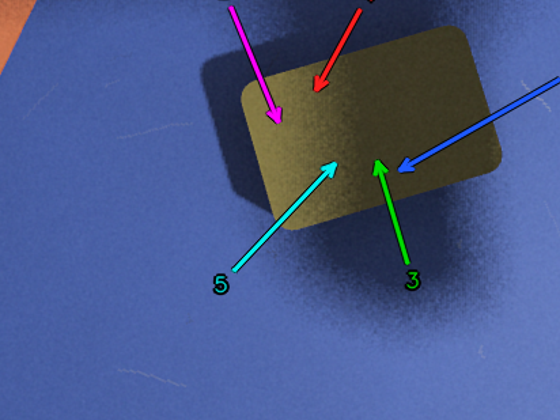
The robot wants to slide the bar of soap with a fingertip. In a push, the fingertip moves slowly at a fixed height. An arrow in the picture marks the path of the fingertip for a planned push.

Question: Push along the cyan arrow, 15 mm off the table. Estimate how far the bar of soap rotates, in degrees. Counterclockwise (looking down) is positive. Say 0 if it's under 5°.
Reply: 0
